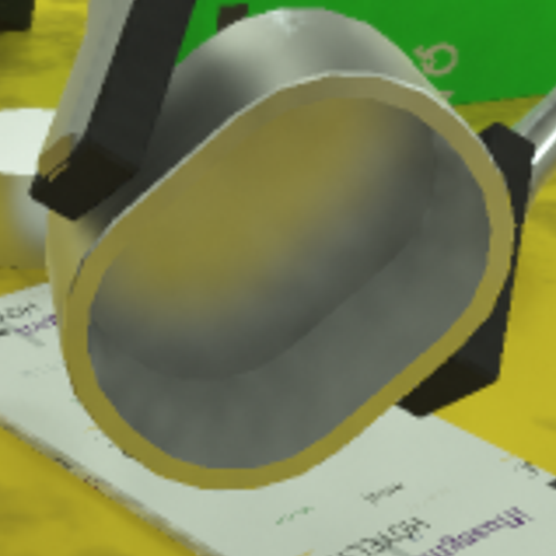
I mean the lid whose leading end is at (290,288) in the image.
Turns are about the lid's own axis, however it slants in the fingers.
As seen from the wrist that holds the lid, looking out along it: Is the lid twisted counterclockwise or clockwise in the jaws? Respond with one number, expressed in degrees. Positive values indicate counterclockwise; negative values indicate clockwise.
15.1
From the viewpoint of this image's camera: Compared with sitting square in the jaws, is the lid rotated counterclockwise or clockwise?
clockwise
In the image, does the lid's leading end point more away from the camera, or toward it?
toward
